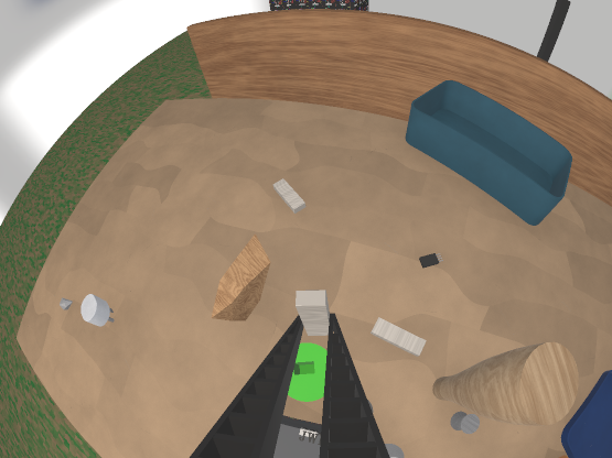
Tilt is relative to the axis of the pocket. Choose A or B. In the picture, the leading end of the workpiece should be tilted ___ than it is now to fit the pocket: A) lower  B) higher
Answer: B

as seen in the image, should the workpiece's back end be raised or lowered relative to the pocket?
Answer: it should be lowered.

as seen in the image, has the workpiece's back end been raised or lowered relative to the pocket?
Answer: it's been raised.

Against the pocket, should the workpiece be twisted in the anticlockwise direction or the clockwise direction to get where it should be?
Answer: anticlockwise

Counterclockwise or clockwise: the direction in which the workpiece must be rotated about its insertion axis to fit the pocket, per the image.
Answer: counterclockwise

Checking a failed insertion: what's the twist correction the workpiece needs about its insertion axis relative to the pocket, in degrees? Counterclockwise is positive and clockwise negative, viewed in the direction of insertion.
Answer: 5°

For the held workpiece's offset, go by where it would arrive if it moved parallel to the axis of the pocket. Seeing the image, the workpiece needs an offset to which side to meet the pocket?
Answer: The left

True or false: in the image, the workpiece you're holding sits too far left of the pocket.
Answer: False

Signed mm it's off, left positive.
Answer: -15.6 mm

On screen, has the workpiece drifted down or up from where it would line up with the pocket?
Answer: Up

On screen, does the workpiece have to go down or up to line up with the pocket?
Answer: Down

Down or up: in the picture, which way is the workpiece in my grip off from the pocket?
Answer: up
